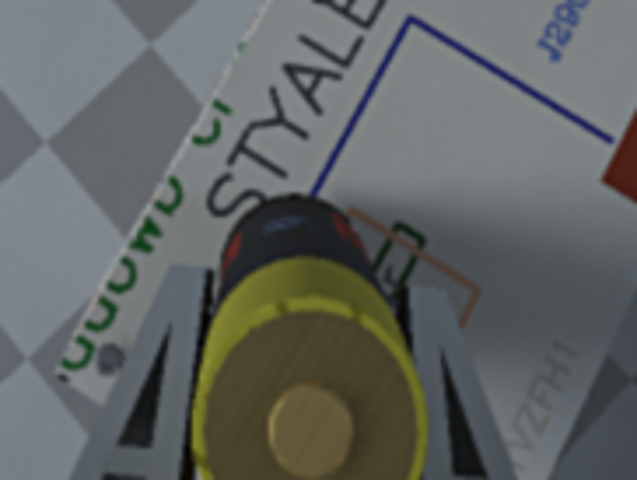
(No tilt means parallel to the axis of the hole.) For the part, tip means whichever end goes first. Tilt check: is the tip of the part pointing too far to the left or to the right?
right
